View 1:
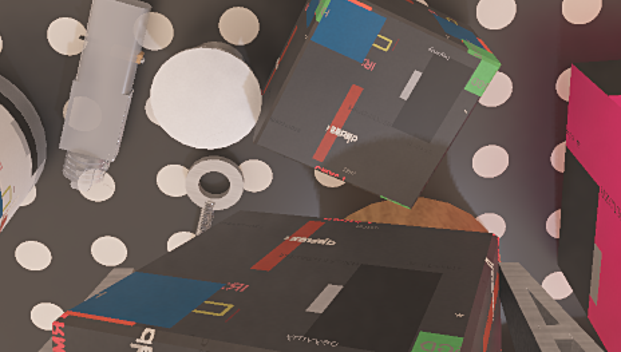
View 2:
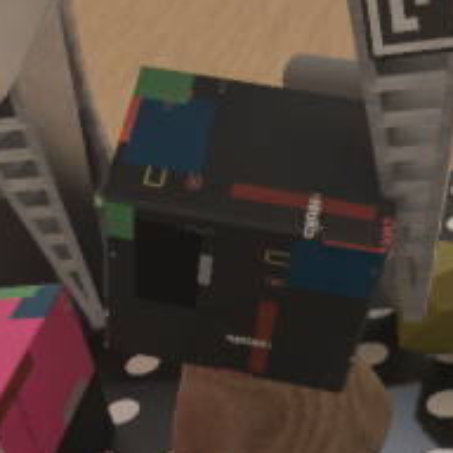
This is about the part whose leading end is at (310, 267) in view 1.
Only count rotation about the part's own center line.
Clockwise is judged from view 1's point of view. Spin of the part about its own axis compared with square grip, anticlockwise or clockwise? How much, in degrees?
Clockwise, 21°
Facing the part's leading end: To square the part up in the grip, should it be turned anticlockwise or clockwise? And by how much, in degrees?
Anticlockwise, 21°
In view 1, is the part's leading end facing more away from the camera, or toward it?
Toward
